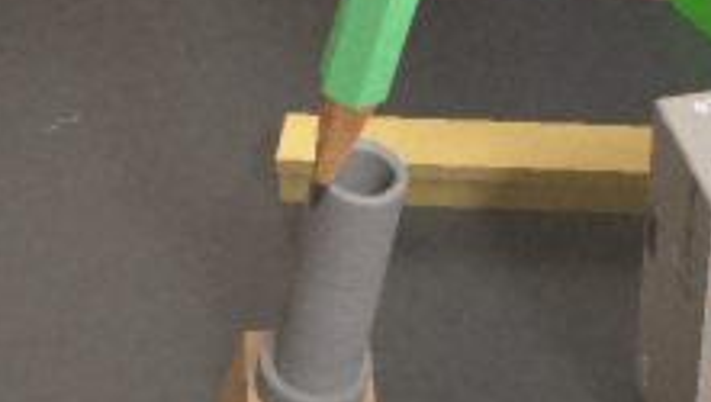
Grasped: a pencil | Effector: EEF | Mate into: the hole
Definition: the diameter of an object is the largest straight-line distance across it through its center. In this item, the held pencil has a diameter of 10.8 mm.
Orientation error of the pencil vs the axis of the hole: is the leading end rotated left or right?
left
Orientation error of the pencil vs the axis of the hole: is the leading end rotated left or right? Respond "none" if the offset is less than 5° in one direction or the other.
none
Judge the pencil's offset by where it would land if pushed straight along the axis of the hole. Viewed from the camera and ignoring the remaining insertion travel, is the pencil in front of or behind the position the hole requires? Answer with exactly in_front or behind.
in_front
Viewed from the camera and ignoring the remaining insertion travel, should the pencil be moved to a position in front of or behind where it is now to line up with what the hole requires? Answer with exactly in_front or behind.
behind
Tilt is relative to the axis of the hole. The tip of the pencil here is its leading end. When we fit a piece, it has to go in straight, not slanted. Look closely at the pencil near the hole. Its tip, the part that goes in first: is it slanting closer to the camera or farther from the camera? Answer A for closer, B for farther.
B
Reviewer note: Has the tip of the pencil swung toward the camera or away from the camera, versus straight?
The tip has swung 3° away from the camera.
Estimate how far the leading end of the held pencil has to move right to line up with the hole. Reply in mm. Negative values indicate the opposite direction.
+6.0
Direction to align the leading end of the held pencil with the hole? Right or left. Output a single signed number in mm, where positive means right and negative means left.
+6.0
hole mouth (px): (362, 168)
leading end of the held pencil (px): (314, 206)
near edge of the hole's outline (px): (357, 191)
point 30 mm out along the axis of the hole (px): (399, 13)
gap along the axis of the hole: 3.7 mm
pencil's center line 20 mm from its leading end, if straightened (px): (339, 97)
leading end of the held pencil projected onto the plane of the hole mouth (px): (310, 225)
